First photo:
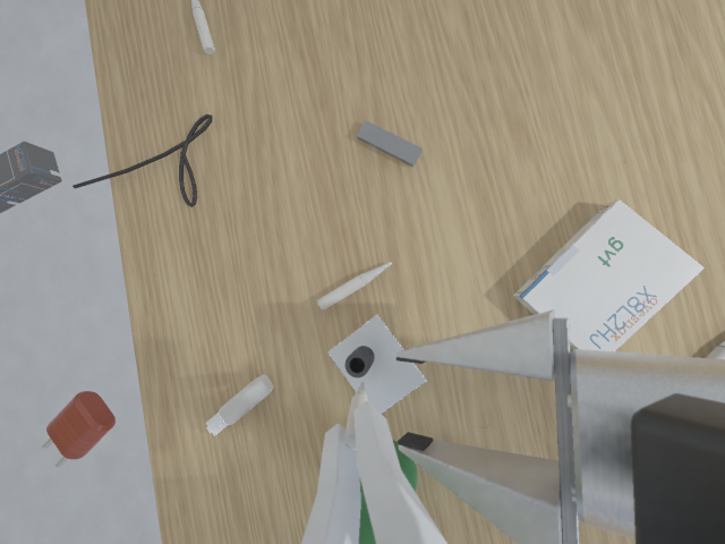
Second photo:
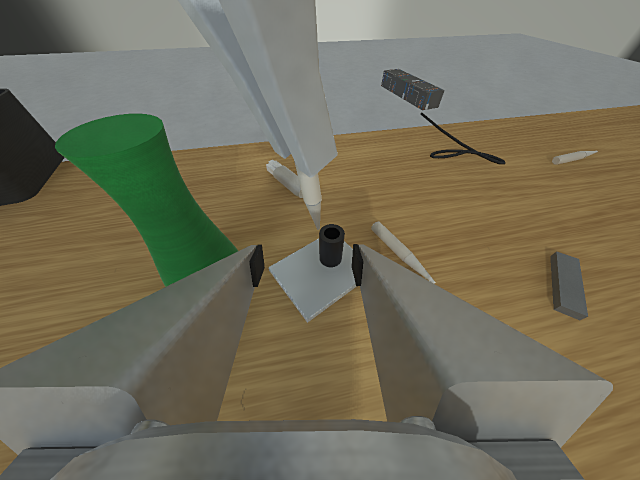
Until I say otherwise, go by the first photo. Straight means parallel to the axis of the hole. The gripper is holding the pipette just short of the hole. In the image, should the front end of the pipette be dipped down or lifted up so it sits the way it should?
down
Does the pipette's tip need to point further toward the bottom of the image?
Yes
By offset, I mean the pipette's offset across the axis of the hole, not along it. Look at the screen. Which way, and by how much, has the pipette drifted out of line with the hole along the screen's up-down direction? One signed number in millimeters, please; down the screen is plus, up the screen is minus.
+8.2 mm
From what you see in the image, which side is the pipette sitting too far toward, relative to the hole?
The right
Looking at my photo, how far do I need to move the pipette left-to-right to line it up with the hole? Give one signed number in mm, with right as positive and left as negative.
-5.1 mm
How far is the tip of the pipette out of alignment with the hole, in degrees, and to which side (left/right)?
6 degrees, left
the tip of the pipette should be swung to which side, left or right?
right
